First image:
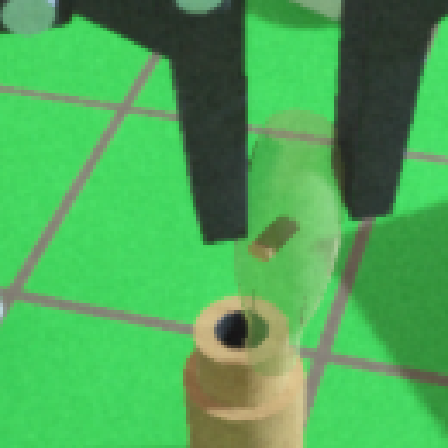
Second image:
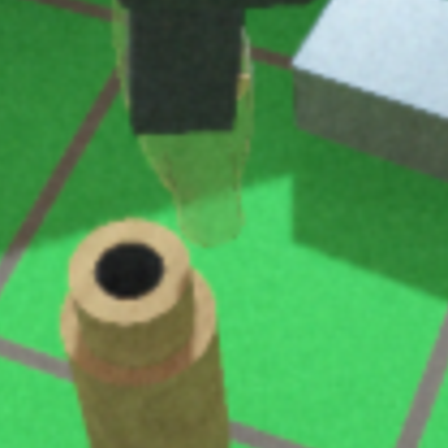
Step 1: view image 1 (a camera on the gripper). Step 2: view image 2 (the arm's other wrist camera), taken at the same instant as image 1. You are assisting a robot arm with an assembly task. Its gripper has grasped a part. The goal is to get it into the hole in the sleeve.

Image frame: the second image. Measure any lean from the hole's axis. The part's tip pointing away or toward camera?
toward

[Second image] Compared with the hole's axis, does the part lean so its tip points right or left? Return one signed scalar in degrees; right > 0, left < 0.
2

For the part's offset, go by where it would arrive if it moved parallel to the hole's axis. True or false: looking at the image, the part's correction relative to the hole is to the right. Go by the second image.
False

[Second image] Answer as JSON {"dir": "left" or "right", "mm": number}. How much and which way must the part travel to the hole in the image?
{"dir": "left", "mm": 9.0}
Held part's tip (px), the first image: (271, 358)
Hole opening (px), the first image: (241, 330)
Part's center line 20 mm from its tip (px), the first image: (286, 234)
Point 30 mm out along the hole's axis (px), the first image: (233, 152)
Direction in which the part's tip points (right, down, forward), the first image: [-0.08, 0.79, 0.61]
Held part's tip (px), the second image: (211, 224)
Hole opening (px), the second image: (129, 270)
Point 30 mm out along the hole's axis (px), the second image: (92, 74)
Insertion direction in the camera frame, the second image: [0.11, 0.67, 0.73]
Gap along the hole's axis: 3.5 mm
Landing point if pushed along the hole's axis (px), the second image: (214, 244)
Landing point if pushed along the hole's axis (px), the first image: (271, 377)

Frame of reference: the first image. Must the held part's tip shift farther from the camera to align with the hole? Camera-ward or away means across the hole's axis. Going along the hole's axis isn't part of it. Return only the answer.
Yes

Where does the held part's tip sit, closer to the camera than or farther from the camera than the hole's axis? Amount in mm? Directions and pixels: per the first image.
8.4 mm closer

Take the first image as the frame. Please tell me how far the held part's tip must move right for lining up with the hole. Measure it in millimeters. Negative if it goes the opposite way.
-3.7

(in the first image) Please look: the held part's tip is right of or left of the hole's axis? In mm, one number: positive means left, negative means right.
-3.7
